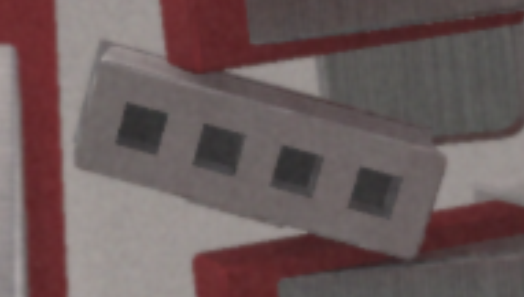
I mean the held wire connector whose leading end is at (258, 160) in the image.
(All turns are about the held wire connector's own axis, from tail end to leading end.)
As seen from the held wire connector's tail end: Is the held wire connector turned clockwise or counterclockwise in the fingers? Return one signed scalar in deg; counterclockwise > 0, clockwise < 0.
+23
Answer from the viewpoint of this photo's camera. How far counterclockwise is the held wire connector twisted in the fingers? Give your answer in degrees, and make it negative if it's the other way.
-23
